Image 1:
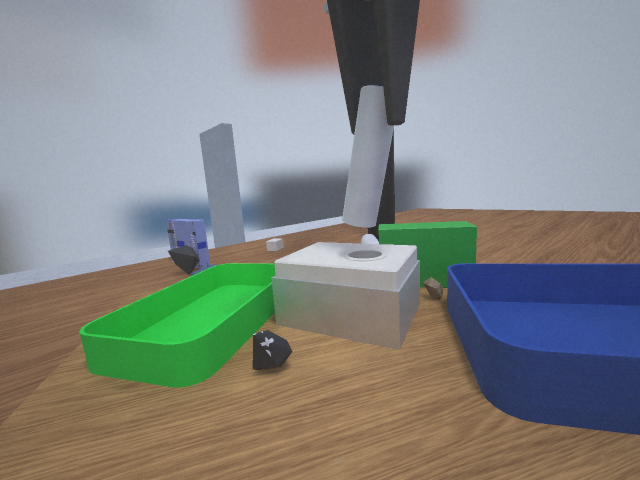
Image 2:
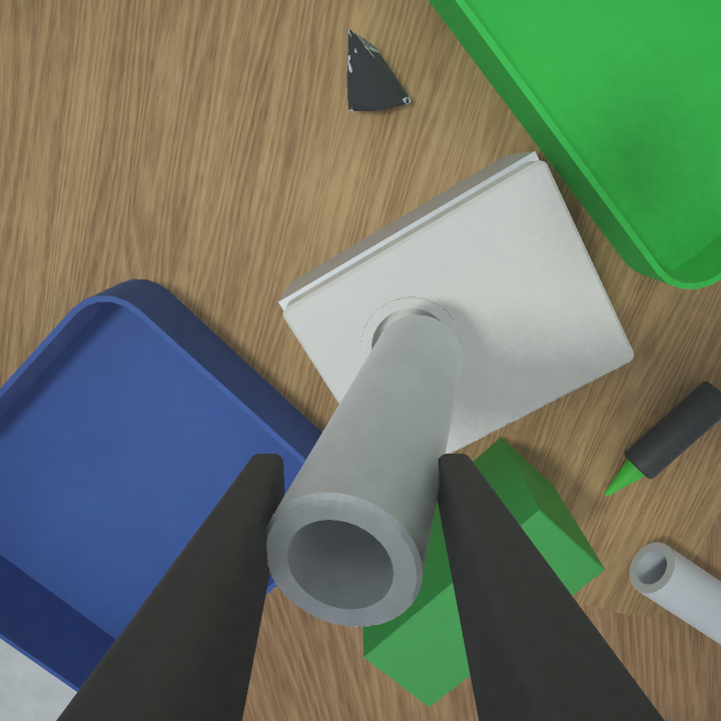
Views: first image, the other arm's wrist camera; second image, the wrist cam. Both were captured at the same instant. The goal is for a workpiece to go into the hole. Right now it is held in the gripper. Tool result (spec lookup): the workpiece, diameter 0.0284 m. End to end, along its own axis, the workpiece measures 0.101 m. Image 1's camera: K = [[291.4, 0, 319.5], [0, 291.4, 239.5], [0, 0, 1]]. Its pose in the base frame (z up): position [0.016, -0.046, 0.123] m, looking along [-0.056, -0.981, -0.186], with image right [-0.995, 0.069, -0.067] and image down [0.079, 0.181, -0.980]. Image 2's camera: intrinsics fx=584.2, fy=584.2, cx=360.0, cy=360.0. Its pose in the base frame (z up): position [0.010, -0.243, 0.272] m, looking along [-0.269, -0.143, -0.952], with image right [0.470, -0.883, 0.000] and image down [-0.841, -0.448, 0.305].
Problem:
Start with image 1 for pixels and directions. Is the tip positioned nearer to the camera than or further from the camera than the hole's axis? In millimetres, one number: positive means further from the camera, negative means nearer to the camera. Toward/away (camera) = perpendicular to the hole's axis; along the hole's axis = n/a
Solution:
-3
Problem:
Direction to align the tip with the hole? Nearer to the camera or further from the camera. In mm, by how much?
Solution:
Further, 3 mm
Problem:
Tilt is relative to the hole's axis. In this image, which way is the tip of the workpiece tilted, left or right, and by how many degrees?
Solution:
Left, 11.3 degrees
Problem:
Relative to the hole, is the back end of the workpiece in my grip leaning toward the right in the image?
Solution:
Yes
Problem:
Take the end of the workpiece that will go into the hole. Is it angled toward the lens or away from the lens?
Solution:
Away from the lens
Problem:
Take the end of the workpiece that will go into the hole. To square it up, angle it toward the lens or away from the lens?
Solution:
Toward the lens
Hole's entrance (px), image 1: (364, 254)
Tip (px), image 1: (358, 222)
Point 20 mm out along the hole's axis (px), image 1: (364, 231)
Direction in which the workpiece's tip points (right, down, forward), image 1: [-0.11, 0.94, 0.33]
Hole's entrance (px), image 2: (410, 346)
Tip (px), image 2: (418, 356)
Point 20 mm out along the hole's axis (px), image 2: (415, 362)
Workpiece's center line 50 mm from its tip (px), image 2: (391, 427)
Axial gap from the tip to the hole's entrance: 29 mm
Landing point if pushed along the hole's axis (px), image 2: (411, 333)
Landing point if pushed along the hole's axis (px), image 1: (360, 255)
